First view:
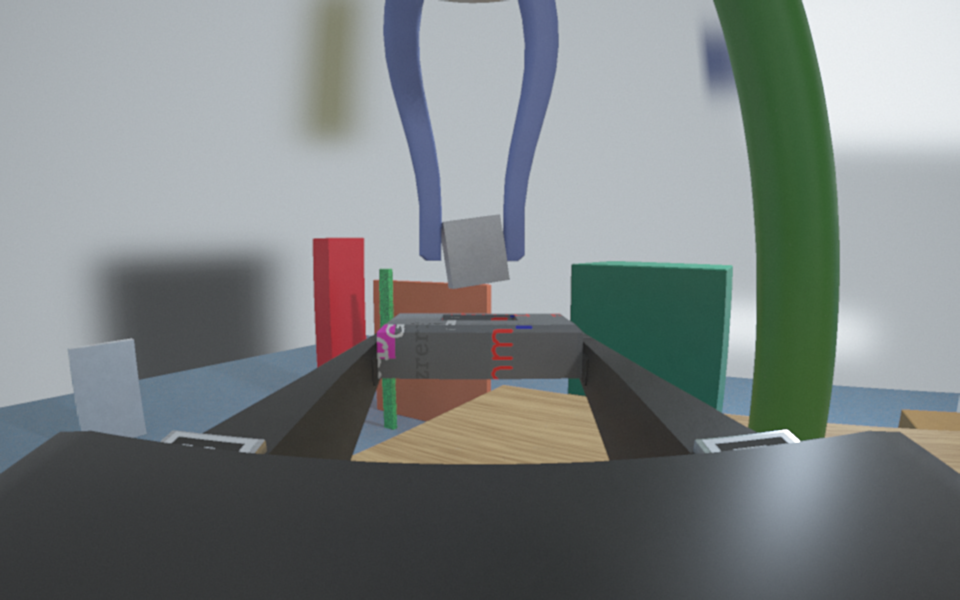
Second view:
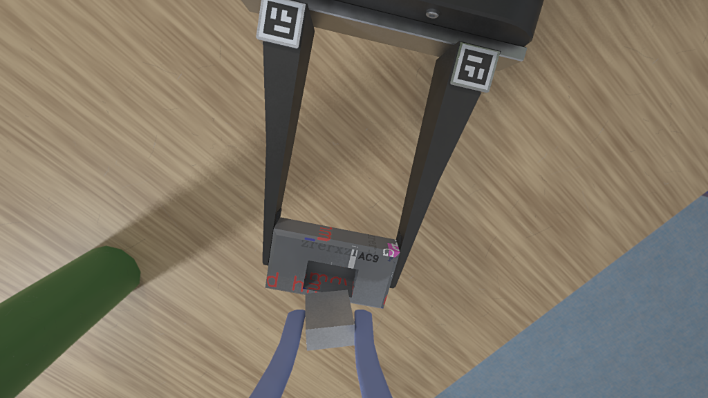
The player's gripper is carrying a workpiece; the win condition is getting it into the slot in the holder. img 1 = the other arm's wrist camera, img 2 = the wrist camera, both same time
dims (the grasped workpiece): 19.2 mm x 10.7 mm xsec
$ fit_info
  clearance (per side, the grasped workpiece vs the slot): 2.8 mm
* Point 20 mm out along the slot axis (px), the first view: (478, 256)
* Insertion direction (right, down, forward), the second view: [0.00, -0.32, 0.95]
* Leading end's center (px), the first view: (478, 284)
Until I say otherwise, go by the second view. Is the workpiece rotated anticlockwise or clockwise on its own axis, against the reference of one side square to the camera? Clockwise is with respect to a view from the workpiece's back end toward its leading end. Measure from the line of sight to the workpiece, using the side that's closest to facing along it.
Clockwise
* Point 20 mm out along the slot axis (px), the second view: (327, 305)
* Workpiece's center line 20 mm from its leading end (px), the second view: (330, 333)
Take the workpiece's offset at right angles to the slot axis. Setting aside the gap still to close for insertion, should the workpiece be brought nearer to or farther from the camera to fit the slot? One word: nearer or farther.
nearer
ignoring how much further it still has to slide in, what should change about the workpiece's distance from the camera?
make it closer
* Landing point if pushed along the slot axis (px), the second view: (328, 287)
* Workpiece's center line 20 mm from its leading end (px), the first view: (469, 225)
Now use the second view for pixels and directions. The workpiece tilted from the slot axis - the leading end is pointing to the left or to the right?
Left
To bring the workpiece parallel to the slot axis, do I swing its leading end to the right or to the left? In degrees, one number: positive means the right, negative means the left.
+8.5
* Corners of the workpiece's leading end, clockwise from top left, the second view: (305, 293), (347, 289), (347, 308), (306, 312)
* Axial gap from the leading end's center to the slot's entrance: 10.7 mm
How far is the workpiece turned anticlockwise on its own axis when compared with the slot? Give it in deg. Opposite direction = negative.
+12.1
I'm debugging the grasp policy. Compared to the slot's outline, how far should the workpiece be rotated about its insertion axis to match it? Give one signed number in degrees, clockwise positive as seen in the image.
12.1°
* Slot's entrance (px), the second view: (330, 279)
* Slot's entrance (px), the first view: (478, 317)
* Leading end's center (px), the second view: (326, 301)
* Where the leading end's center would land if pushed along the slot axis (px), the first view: (478, 315)
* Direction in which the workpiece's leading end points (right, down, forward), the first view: [0.15, 0.99, 0.08]
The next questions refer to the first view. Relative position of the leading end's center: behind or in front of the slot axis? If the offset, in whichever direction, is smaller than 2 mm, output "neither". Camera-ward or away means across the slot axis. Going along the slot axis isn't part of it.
Behind
